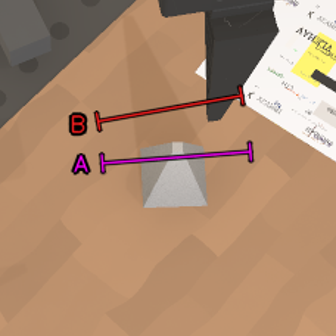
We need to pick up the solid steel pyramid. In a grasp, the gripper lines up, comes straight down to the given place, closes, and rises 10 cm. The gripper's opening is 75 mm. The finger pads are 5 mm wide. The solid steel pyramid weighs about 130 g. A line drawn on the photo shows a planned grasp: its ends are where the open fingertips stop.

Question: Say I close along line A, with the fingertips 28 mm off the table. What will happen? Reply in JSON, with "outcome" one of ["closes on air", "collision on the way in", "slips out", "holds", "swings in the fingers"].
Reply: {"outcome": "holds"}
